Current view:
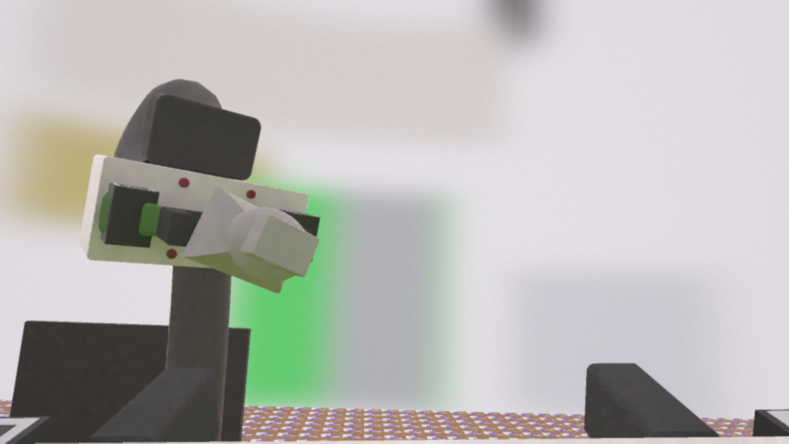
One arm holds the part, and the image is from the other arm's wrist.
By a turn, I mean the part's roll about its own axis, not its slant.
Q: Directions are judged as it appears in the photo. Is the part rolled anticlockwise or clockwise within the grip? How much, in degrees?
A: Clockwise, 18°

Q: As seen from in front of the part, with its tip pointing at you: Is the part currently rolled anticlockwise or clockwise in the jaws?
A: Clockwise

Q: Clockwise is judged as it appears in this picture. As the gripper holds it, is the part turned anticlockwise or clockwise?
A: Clockwise
